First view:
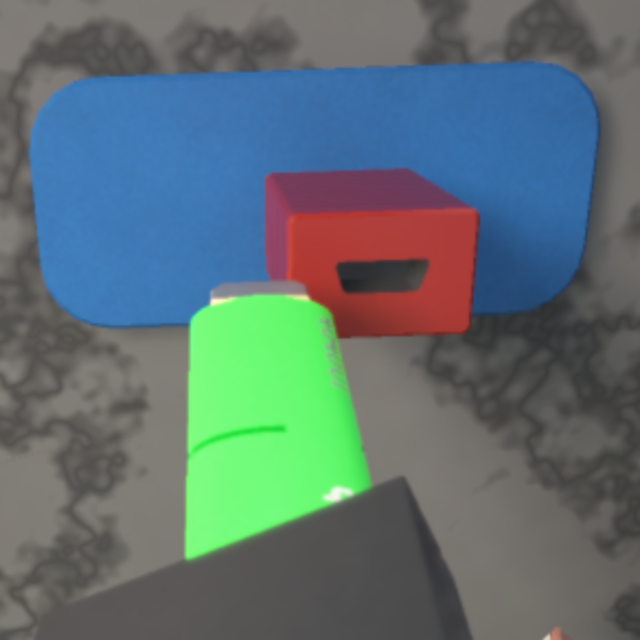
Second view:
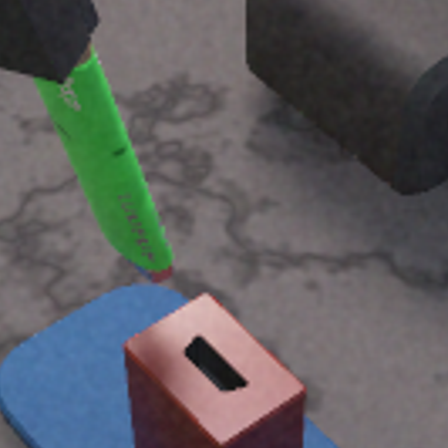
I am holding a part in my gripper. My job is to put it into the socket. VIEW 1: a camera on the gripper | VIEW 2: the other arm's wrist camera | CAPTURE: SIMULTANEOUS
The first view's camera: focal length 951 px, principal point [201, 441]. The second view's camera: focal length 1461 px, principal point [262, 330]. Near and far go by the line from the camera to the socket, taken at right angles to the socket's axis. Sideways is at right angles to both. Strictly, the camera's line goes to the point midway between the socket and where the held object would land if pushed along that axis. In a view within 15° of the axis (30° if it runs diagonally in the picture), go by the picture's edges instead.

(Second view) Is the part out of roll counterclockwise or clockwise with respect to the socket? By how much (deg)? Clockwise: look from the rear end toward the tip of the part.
1° counterclockwise
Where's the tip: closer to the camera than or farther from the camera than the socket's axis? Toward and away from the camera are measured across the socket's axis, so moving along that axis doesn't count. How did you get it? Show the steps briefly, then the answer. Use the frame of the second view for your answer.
The second view: tip at [146, 265], socket at [213, 365]
The first view: tip at [258, 292], socket at [382, 276]
Let g be the gap along the axis, d the offset away from the second view's camera, and s the offset to the right in the second view
s ≈ -7.0 mm
In the second view it looks 11.9 mm out along the axis: 0.6 g + 0.8 d + 0.03 s = 11.9
In the first view it looks -6.2 mm out along the axis: 0.3 g - 0.91 d - 0.27 s = -6.2
Solving: g = 5.8 mm, d = 10.8 mm
So: farther
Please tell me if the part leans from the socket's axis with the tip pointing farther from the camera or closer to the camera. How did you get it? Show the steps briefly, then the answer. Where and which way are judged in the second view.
Tip at [146, 265]
30 mm back along its center line: [76, 96]
If it were straight, that would be at [130, 68]
The difference has a component of 20.6 px closer to the camera
At about 6.81 px/mm, that's 20.6 / 6.81 = 3.0 mm
Its rear end leans asin(3.0 / 30) = 6° that way, so its tip points farther from the camera
So: farther
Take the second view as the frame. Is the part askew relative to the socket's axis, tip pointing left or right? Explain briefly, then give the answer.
Tip at [146, 265]
30 mm back along its center line: [76, 96]
If it were straight, that would be at [130, 68]
The difference has a component of 54.9 px left
At about 10.09 px/mm, that's 54.9 / 10.09 = 5.4 mm
Its rear end leans asin(5.4 / 30) = 10° that way, so its tip points right
So: right
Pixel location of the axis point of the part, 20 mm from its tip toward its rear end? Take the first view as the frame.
[270, 407]
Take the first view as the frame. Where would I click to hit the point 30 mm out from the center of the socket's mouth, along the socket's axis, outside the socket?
[460, 375]
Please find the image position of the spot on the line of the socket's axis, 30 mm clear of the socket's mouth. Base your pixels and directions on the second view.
[207, 182]
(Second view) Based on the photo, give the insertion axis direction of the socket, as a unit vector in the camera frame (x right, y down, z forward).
[-0.01, 0.62, 0.78]
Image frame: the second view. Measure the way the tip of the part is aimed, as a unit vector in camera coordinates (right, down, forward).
[0.17, 0.52, 0.84]
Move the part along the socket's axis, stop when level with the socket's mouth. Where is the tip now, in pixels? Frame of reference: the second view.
[149, 297]
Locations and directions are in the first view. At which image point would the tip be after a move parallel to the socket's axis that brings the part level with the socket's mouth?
[254, 277]
